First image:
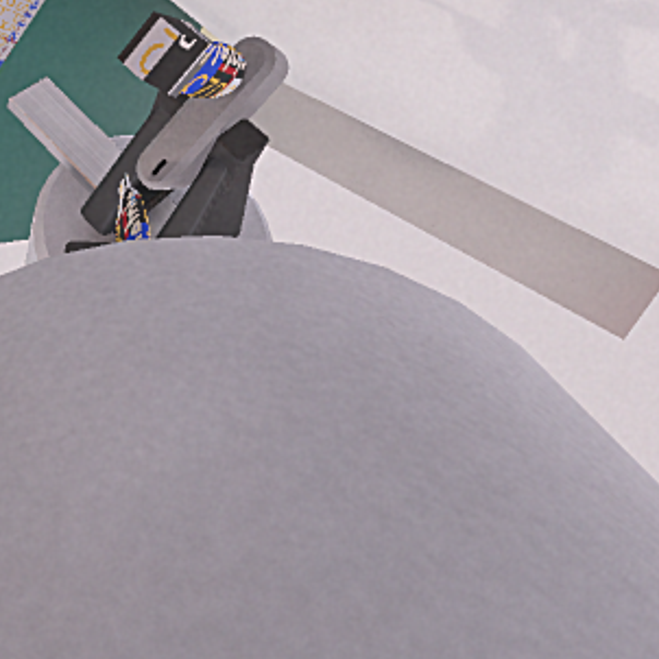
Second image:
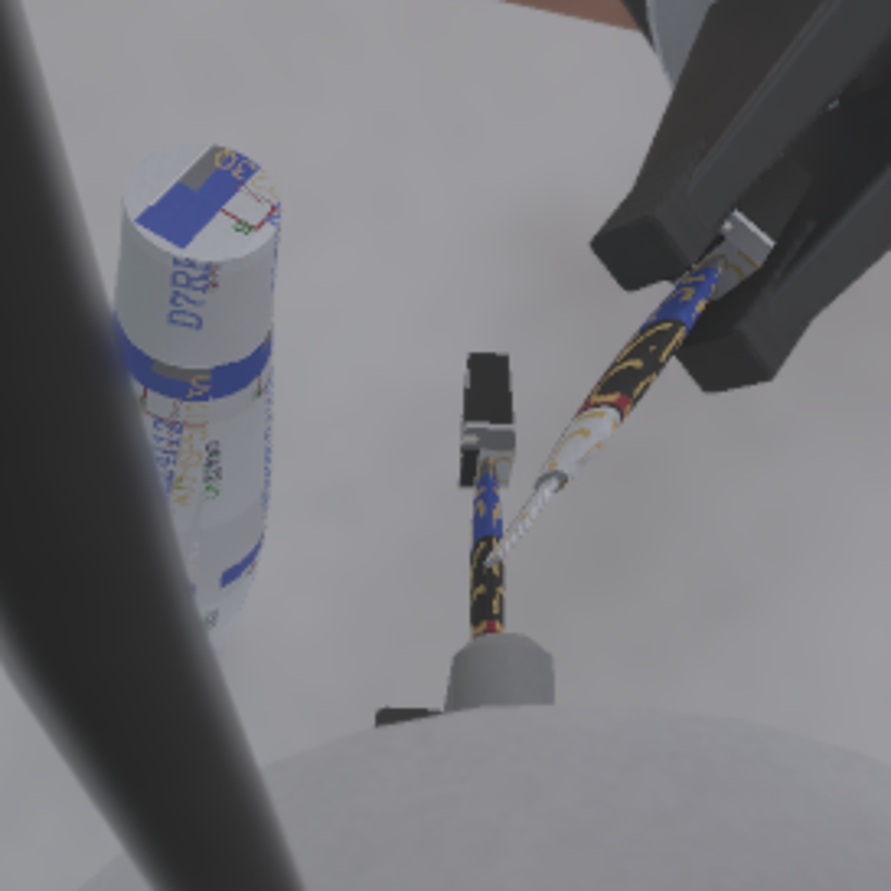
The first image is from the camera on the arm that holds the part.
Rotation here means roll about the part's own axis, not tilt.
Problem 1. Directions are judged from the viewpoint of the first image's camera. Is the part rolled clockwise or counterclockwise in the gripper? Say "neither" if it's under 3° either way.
clockwise

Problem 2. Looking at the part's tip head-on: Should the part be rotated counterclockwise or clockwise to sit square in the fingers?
clockwise
